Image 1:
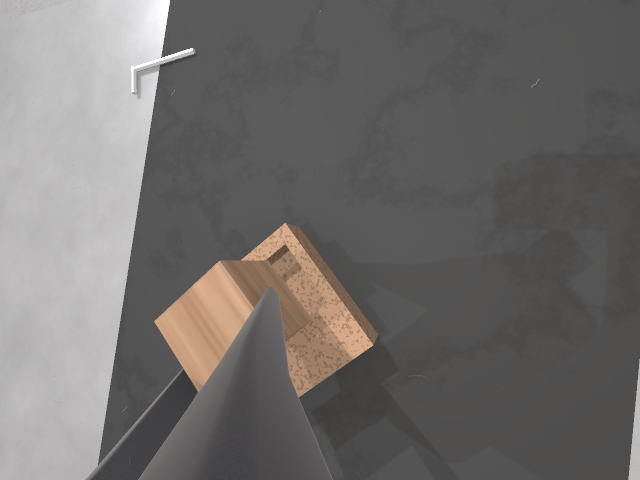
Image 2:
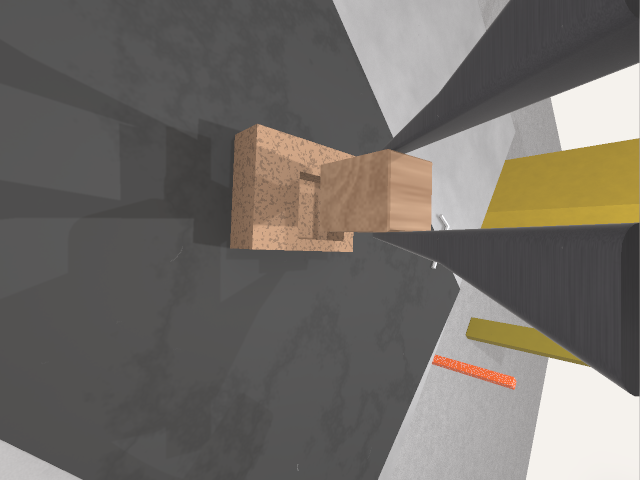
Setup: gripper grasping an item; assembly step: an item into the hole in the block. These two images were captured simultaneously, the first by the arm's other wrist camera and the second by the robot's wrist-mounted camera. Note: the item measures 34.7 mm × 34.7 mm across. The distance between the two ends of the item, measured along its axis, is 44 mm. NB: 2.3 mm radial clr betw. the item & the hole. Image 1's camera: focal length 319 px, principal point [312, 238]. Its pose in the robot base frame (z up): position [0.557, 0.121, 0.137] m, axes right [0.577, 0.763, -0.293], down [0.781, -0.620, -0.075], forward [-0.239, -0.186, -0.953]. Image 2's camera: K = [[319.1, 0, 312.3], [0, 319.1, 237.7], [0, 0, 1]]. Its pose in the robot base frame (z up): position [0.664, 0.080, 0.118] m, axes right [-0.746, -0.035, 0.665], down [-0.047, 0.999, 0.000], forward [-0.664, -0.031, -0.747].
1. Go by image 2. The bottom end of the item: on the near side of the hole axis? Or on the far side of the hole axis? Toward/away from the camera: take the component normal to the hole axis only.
Near side
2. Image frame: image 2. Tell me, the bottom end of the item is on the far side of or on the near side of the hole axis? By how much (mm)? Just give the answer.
Near side, 5.8 mm
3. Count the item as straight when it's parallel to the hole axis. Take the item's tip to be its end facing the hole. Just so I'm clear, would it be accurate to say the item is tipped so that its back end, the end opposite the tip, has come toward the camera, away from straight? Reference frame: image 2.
Yes
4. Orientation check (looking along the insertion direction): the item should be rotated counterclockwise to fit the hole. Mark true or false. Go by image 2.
False
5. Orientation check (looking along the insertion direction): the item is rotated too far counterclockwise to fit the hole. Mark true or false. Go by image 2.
True
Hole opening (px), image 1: [278, 294]
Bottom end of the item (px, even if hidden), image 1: [264, 312]
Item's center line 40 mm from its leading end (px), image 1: [217, 329]
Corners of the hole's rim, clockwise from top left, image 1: [234, 286], [285, 243], [327, 303], [271, 345]
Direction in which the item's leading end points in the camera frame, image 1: [0.26, 0.07, 0.96]
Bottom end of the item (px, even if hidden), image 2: [342, 200]
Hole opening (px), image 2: [323, 208]
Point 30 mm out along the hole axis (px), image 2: [360, 204]
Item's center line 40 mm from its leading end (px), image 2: [404, 194]
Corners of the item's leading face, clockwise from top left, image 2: [320, 166], [362, 175], [361, 230], [320, 229]
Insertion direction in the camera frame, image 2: [-0.66, 0.00, 0.75]
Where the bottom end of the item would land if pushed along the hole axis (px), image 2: [315, 204]
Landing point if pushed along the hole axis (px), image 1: [282, 306]
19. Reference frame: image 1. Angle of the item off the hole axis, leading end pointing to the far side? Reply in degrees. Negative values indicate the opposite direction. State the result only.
+1.5
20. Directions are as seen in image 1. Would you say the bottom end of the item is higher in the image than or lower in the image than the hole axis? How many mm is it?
Lower, 6.7 mm
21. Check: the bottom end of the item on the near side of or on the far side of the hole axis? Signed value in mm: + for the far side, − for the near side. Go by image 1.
-0.3
